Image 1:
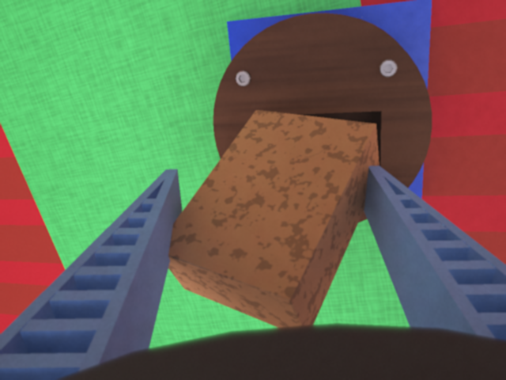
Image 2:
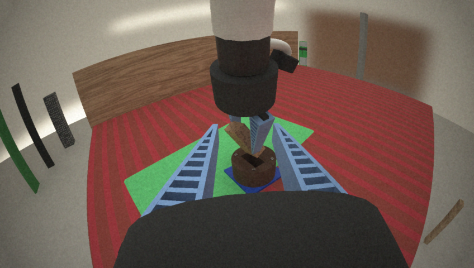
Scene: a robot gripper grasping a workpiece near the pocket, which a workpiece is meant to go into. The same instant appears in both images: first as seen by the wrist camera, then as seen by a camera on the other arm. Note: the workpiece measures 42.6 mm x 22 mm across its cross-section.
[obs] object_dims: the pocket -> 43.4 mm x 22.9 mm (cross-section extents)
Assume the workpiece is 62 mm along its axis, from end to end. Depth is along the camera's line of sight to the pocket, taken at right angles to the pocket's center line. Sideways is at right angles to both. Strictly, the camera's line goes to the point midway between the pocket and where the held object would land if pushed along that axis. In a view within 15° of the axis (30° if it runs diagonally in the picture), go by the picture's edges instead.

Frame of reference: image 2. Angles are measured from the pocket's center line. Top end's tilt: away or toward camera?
toward

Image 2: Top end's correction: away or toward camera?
away

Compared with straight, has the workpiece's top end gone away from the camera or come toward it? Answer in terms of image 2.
Toward

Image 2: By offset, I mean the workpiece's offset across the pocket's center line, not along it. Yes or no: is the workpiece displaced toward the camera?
No

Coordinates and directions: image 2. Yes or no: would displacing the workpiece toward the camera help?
Yes

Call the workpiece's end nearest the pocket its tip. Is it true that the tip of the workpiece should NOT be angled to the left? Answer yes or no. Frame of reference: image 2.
no

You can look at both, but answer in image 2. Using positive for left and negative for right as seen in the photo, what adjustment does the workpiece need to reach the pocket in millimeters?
+4.5 mm
